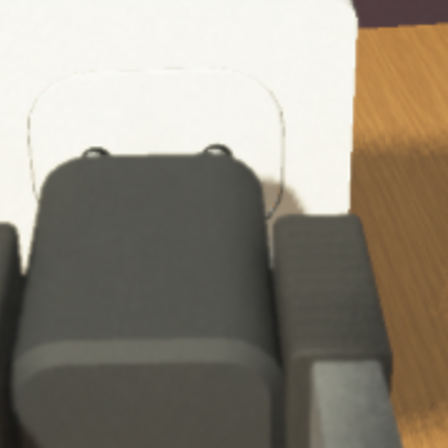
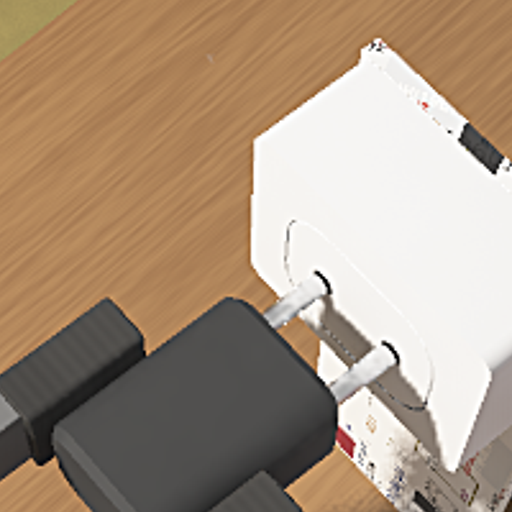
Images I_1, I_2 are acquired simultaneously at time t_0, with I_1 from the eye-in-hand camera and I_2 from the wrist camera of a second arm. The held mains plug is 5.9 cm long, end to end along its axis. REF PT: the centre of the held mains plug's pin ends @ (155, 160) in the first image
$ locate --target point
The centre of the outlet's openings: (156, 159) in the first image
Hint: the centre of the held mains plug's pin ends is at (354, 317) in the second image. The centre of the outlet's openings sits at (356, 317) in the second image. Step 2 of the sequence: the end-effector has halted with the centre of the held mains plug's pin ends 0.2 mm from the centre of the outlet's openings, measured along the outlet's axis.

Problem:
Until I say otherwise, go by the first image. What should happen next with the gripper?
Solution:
It's lined up and straight, so guide it straight in.

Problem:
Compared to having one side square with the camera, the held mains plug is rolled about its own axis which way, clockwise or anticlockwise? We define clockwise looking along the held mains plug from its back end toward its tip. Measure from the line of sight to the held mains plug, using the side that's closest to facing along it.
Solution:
anticlockwise
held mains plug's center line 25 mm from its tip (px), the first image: (151, 256)
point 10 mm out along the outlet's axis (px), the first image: (155, 194)
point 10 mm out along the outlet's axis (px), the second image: (315, 348)
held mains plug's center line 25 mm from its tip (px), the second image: (251, 396)
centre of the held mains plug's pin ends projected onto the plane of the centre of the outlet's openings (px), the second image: (355, 316)
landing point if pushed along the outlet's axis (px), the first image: (155, 160)
